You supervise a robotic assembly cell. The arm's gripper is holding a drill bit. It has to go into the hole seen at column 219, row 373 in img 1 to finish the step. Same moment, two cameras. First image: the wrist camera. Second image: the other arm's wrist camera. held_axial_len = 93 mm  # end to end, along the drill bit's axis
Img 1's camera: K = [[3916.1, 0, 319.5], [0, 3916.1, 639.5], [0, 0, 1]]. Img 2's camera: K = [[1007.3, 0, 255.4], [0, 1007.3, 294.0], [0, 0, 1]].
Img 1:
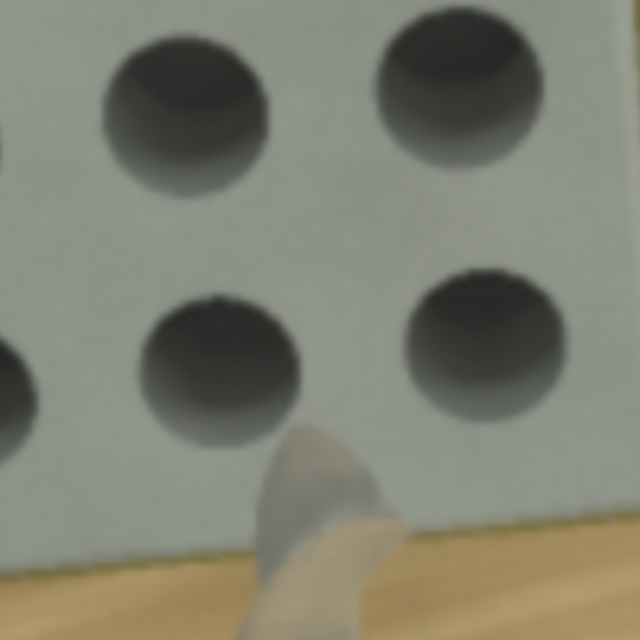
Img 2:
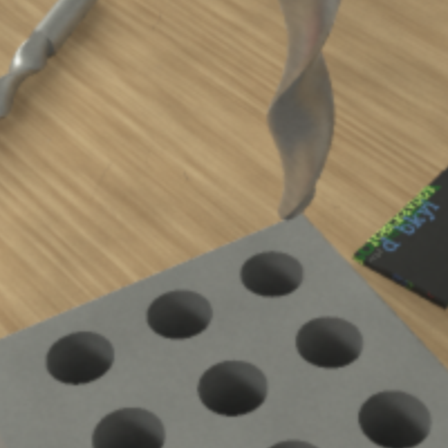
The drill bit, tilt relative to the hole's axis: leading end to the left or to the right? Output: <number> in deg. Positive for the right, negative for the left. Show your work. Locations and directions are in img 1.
Leading end at [338, 484]
20 mm back along its center line: [322, 597]
If it were straight, that would be at [334, 597]
The difference has a component of 12.0 px to the left
At about 14.68 px/mm, that's 12.0 / 14.68 = 0.8 mm
Its back end leans asin(0.8 / 20) = 2° that way, so its leading end points to the right
So: 2
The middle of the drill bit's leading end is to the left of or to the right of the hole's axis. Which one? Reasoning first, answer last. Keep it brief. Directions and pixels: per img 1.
Leading end at [338, 484], hole at [219, 373]
Gap along the axis ≈ 29.3 mm
Pushed straight in, it lands at [343, 342]
Its miss has a component of 120.7 px to the right
Scale that way ≈ 12.55 px/mm
Offset = 120.7 / 12.55 = 9.6 mm
So: Right
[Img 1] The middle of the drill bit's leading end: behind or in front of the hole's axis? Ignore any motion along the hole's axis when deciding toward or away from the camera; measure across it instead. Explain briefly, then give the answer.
Img 1: leading end at [338, 484], hole at [219, 373]
Img 2: leading end at [296, 200], hole at [329, 341]
Let g be the gap along the axis, d the offset away from img 1's camera, and s the offset to the right in img 1
s ≈ 9.6 mm
In img 1 it looks 7.1 mm out along the axis: 0.36 g + 0.93 d - 0.04 s = 7.1
In img 2 it looks 24.5 mm out along the axis: 0.65 g + 0.33 d + 0.69 s = 24.5
Solving: g = 29.1 mm, d = -3.2 mm
So: In front
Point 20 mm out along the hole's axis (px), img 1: [209, 468]
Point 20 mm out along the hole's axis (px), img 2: [333, 268]
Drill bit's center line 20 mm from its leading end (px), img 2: [300, 109]
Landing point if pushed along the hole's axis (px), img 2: [294, 311]
